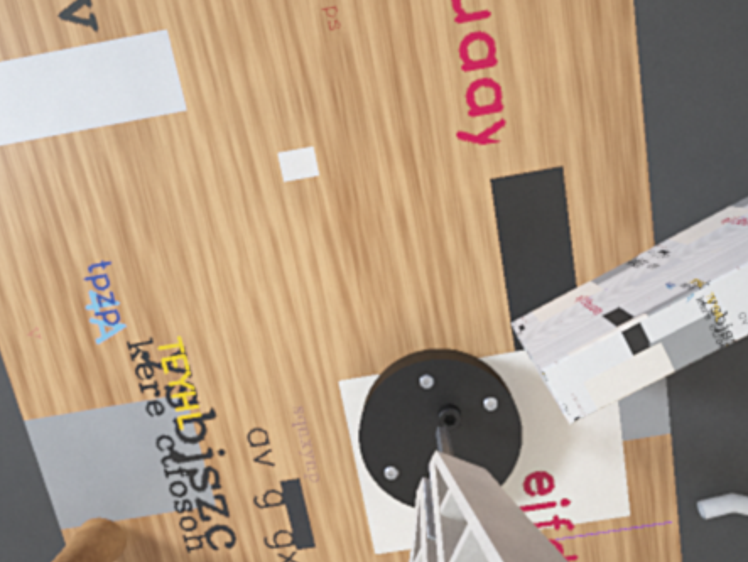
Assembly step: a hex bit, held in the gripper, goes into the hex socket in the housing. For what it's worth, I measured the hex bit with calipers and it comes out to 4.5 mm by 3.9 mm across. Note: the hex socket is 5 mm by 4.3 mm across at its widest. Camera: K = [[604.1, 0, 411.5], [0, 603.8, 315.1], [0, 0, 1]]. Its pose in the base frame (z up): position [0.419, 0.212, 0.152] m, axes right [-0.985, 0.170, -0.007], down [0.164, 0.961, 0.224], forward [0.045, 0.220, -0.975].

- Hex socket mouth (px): [450, 420]
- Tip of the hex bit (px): [442, 431]
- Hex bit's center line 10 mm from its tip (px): [444, 444]
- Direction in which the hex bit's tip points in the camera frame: [-0.02, -0.23, 0.97]
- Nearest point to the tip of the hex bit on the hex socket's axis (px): [451, 427]
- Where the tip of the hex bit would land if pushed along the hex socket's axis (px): [441, 424]
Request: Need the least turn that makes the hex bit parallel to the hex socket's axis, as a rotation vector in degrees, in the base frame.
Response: [1, 1, 0]
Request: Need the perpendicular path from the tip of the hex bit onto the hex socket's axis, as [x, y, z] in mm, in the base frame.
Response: [-3.2, -0.9, 0.0]
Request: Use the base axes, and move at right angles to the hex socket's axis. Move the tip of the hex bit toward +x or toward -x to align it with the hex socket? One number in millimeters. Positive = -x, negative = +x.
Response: 3.2
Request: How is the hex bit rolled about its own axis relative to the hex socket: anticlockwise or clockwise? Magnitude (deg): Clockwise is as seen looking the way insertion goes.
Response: Unclear from this view: probably between 10 degrees clockwise and 24 degrees anticlockwise. I'd look again from closer, or from another side.
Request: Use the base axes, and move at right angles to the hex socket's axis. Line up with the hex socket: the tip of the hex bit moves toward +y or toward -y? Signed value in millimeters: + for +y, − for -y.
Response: -0.9
